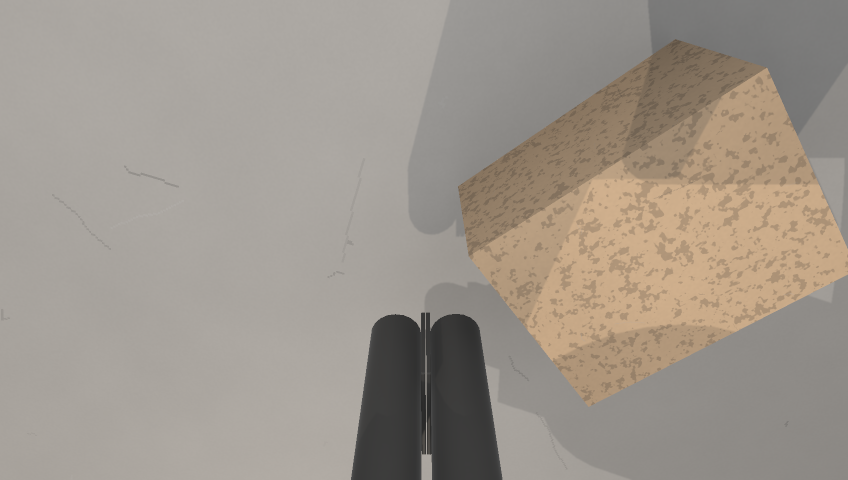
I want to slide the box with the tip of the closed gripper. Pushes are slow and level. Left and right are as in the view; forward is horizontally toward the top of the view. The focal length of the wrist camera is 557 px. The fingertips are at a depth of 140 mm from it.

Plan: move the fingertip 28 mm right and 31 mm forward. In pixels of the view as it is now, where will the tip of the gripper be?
(549, 241)

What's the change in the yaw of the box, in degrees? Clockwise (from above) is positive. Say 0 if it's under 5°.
17
